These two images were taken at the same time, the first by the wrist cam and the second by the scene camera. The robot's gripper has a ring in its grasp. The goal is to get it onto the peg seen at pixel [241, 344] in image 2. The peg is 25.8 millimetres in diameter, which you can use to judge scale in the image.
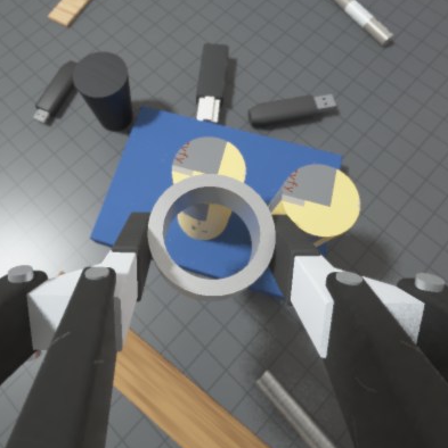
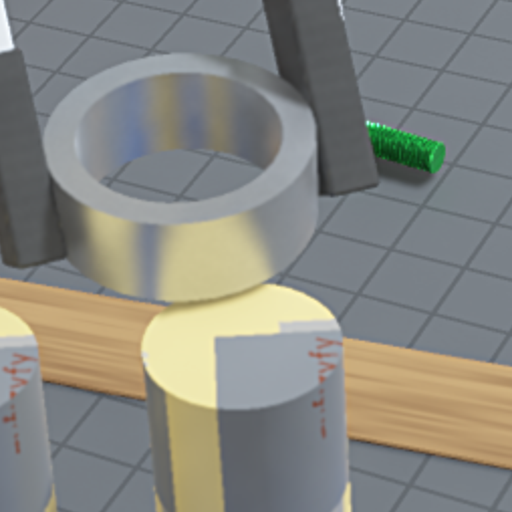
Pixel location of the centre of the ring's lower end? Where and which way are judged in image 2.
(183, 213)

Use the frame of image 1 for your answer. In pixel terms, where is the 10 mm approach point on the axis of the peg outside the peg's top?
(210, 157)

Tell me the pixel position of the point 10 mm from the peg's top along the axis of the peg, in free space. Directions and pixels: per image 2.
(237, 282)

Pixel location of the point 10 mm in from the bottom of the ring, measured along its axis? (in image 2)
(180, 156)

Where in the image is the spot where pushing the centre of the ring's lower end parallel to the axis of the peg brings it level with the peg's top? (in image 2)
(185, 227)

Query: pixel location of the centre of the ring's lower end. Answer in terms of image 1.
(208, 243)

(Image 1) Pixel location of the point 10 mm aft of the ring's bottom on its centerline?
(210, 234)

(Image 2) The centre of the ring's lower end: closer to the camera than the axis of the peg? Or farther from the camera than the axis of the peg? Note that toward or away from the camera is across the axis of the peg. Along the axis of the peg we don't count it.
Farther

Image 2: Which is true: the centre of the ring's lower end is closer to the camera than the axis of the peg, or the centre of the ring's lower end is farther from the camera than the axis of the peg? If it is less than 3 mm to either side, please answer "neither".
Farther

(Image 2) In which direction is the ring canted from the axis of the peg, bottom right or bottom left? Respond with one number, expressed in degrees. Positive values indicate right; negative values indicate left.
-1

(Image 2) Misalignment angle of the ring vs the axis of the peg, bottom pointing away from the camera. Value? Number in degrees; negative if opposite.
4

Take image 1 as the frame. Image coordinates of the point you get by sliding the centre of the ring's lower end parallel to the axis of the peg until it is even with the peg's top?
(208, 244)

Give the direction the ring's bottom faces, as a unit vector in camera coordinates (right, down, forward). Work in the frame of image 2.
[0.11, 0.78, 0.61]

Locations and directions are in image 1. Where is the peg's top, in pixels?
(208, 169)

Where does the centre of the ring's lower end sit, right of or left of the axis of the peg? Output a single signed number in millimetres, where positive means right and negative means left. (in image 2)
-6

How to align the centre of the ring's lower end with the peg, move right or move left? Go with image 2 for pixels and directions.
Right
